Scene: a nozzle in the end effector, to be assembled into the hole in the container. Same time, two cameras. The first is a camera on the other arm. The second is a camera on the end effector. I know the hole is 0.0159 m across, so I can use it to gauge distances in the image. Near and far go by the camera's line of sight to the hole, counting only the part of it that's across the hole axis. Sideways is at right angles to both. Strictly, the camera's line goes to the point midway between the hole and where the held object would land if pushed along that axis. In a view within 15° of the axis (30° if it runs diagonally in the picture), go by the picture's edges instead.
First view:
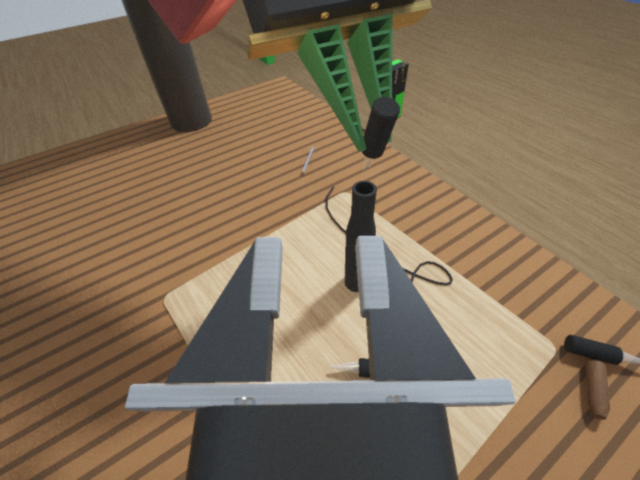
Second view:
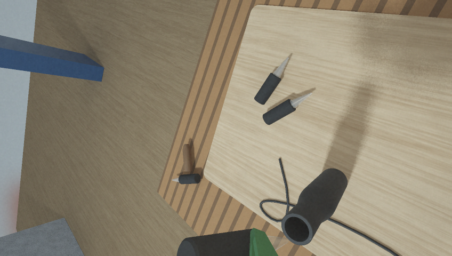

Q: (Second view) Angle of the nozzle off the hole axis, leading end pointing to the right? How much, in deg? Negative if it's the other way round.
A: 19
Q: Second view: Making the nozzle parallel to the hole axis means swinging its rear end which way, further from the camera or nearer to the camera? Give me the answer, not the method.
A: Further
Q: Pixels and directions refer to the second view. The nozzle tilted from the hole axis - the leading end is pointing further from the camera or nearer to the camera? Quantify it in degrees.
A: 4 degrees further
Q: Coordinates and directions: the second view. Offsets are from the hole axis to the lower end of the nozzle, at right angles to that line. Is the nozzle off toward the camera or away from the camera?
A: toward the camera
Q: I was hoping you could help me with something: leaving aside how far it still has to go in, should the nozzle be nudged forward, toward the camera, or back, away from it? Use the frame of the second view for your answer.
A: back
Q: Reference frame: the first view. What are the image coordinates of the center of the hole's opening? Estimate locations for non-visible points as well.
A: [364, 188]
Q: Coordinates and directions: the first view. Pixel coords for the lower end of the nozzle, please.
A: [364, 171]
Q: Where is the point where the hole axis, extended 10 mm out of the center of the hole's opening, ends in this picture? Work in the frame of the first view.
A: [365, 178]
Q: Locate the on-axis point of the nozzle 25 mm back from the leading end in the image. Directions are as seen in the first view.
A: [371, 150]
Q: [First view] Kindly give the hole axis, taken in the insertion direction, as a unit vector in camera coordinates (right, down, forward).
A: [0.04, 0.65, 0.76]
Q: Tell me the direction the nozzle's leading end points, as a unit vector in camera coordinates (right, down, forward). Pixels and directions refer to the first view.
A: [-0.07, 0.37, 0.93]
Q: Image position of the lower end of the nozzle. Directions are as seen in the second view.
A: [287, 240]
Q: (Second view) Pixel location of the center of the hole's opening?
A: [296, 229]
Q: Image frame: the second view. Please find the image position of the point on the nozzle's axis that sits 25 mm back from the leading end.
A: [258, 246]
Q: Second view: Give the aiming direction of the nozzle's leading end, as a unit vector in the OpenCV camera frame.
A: [0.76, 0.20, 0.62]
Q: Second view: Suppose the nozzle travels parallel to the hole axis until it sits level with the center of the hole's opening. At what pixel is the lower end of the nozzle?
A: [296, 227]
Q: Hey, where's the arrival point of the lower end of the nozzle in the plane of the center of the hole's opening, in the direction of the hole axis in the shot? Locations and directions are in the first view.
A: [363, 188]
